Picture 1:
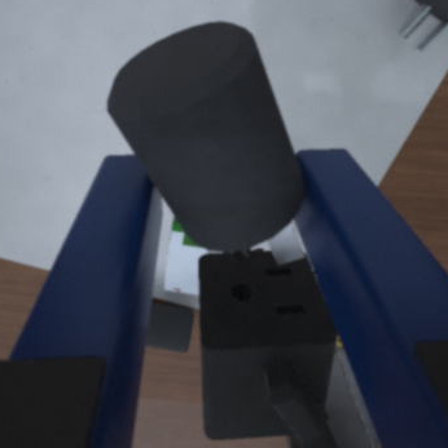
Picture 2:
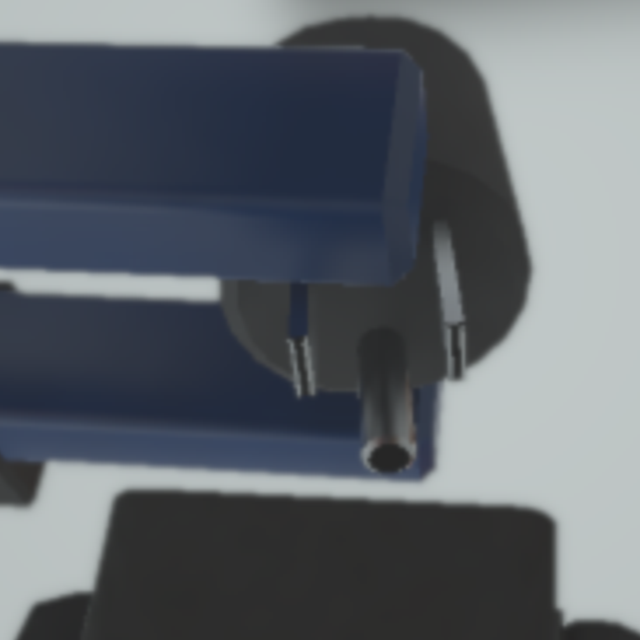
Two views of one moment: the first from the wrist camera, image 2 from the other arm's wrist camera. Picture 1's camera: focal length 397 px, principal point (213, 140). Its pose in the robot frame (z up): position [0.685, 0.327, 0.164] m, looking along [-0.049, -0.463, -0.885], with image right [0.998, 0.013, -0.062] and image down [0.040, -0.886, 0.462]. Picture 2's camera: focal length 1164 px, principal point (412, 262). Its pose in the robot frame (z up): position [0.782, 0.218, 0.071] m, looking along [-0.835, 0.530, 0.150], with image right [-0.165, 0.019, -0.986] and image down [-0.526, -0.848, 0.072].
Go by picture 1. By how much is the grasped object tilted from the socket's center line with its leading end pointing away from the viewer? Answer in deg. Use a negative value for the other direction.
13

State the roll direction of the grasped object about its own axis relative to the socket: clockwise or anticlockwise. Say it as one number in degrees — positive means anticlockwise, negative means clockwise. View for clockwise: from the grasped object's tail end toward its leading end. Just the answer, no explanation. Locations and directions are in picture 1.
-1

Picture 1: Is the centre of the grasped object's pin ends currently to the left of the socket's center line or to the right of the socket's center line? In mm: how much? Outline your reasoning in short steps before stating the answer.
Leading end at (265, 245), socket at (264, 289)
Gap along the axis ≈ 13.6 mm
Pushed straight in, it lands at (262, 286)
Its miss has a component of 2.3 px to the left
Scale that way ≈ 3.93 px/mm
Offset = 2.3 / 3.93 = 0.6 mm
Answer: 0.6 mm left

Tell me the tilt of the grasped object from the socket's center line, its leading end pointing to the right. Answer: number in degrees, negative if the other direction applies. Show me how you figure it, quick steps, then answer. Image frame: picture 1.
Leading end at (265, 245)
50 mm back along its center line: (180, 70)
If it were straight, that would be at (276, 37)
The difference has a component of 88.6 px to the left
At about 5.4 px/mm, that's 88.6 / 5.4 = 16.4 mm
Its tail end leans asin(16.4 / 50) = 19° that way, so its leading end points to the right
Answer: 19

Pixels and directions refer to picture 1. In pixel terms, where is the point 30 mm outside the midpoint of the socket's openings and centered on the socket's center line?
(270, 190)

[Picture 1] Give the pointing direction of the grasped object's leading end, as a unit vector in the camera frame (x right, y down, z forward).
[0.37, 0.76, 0.53]

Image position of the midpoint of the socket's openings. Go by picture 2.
(357, 564)

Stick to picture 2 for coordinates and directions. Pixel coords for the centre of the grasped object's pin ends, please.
(384, 409)

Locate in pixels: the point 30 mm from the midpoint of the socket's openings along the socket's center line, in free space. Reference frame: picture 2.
(387, 246)

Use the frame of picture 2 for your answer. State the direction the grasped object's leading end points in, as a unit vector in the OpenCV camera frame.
[0.06, 0.57, -0.82]

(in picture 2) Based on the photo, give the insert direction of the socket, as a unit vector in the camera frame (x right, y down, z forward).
[-0.07, 0.84, -0.55]

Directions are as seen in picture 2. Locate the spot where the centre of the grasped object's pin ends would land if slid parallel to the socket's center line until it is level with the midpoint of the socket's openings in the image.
(369, 567)
